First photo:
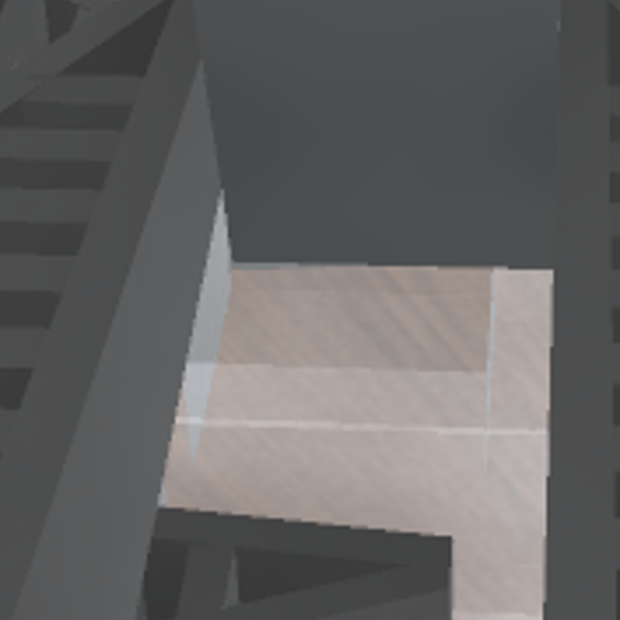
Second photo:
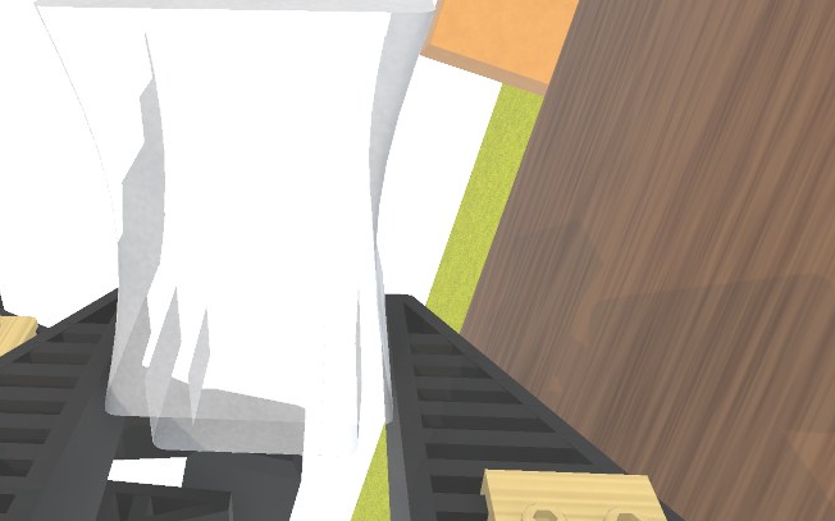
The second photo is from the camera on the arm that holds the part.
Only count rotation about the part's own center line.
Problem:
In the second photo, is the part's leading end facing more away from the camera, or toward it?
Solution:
Away
